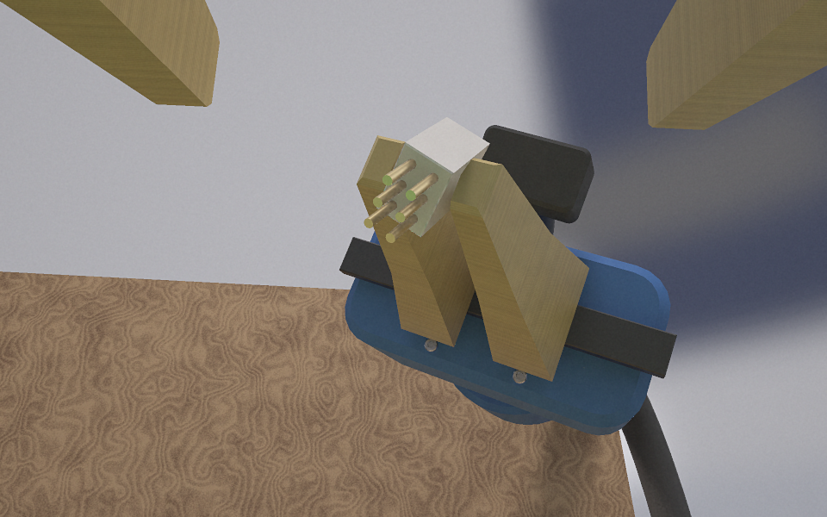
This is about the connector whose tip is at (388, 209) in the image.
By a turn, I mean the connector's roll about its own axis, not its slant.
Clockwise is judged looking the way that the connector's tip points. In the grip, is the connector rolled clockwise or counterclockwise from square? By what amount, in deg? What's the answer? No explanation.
20° counterclockwise
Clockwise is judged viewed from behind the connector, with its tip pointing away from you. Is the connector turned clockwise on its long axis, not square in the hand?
no
